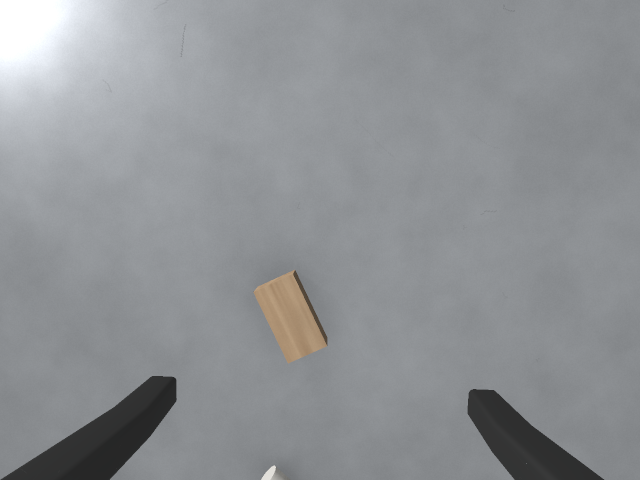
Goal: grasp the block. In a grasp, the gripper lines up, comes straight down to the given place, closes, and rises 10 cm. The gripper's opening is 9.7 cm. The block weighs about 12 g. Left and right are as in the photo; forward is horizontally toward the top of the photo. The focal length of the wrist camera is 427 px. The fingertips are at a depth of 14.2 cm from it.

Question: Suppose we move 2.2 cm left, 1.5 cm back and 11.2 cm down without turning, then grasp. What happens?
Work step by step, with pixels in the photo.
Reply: Open fingertips: (207, 329) and (369, 335)
Their height above the table: 1.3 cm
Way in: clear.
The fingers overlap it by 0.3 cm from their tips.
Width at the pads: 2.9 cm
Once gripped, the pads press on it about 20° from head-on.
Weight: about 12 g
Center of mass: (291, 315), 1.0 cm horizontally from the middle of where it's gripped
The pads can hold that.
Answer: It's held firmly, and lifts cleanly.
